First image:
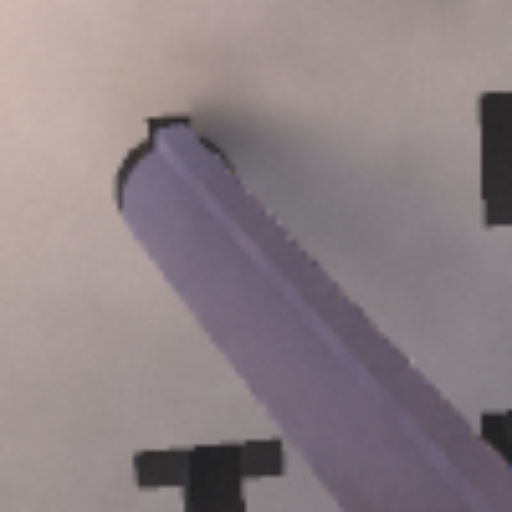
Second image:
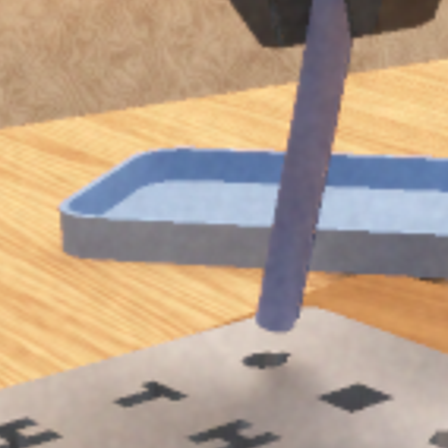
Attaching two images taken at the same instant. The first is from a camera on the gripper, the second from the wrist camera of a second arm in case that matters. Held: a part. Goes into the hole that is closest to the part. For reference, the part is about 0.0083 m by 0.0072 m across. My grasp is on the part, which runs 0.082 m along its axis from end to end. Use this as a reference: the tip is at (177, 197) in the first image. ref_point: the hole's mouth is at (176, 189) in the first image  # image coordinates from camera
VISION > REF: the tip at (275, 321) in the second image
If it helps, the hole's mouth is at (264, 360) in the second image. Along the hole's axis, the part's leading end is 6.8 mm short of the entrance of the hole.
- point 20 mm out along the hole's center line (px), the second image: (259, 252)
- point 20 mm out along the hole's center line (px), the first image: (178, 336)
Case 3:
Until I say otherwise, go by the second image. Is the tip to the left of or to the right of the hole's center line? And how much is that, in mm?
2.2 mm right
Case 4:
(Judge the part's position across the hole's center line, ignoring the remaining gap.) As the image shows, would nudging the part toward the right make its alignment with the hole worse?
Yes
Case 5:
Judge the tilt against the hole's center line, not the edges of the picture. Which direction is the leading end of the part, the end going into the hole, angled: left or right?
left
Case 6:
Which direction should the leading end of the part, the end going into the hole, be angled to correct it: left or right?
right
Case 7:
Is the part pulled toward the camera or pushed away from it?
pushed
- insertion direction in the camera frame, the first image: [-0.21, -0.42, 0.88]
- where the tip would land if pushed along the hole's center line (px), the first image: (176, 154)
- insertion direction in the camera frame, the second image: [0.01, 0.95, 0.30]
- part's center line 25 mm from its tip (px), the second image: (298, 199)
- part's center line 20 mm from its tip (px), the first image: (290, 332)
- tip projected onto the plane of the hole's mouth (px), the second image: (276, 357)
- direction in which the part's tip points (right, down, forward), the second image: [-0.21, 0.85, 0.49]
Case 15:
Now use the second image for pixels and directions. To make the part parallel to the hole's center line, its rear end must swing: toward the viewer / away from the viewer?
away
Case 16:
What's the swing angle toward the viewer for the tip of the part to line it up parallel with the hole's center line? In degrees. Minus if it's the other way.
14
